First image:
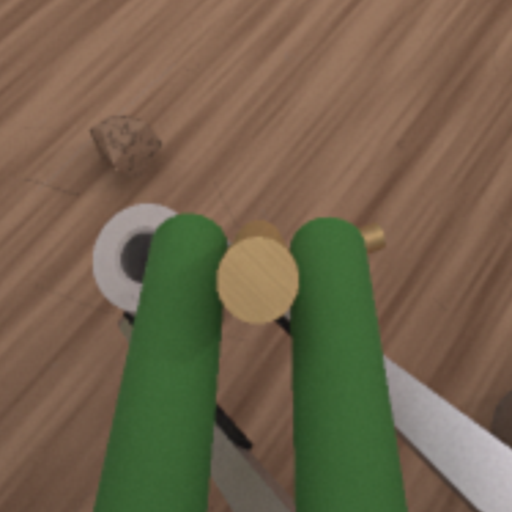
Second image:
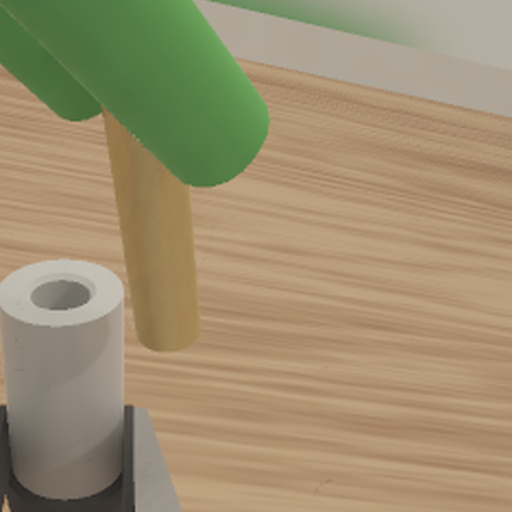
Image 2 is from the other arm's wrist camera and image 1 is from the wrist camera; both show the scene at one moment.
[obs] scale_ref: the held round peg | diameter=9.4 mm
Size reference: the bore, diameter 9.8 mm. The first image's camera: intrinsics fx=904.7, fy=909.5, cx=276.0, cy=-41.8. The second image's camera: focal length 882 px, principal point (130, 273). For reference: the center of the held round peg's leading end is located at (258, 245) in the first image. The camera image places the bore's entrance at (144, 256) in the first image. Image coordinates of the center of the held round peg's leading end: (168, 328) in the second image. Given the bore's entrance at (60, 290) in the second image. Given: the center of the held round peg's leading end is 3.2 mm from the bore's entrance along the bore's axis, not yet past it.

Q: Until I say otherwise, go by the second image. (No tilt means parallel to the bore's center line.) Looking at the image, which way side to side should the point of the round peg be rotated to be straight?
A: Left
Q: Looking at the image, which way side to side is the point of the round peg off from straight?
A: Right
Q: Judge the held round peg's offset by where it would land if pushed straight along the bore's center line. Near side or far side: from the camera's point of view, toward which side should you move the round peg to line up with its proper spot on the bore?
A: Far side
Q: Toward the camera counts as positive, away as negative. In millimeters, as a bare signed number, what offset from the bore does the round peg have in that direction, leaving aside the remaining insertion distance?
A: 16
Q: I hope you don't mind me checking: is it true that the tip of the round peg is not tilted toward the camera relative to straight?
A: Yes
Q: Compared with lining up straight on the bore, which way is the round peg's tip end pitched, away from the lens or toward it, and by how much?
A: Away from the lens, 11.7°
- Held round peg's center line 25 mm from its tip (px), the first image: (258, 253)
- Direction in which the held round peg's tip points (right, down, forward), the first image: [-0.02, 0.25, 0.97]
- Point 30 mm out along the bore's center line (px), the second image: (52, 114)
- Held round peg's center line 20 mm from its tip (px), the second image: (155, 222)
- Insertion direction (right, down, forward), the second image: [0.00, 0.86, 0.51]
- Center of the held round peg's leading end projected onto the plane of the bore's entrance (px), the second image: (167, 346)
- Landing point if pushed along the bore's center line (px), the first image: (259, 248)
